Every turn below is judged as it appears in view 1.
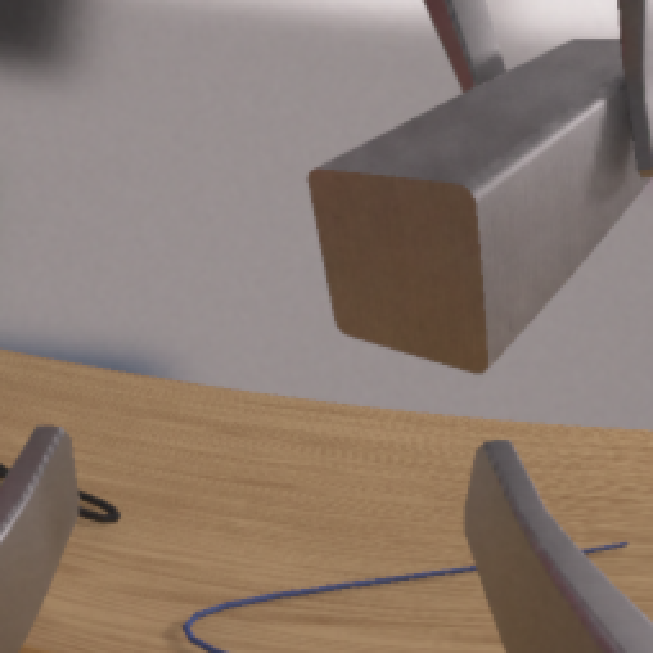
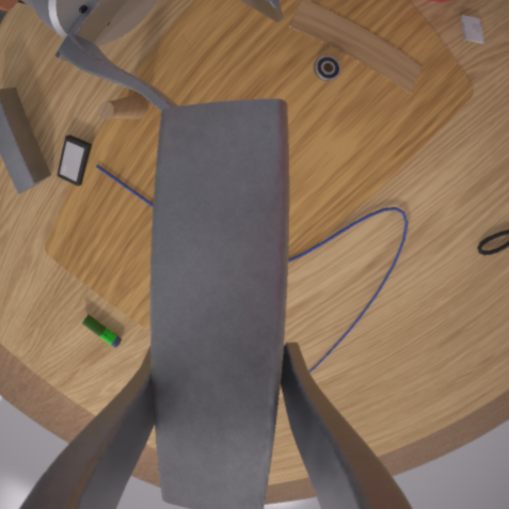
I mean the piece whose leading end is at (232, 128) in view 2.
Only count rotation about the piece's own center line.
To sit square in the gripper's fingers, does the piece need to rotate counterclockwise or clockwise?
counterclockwise
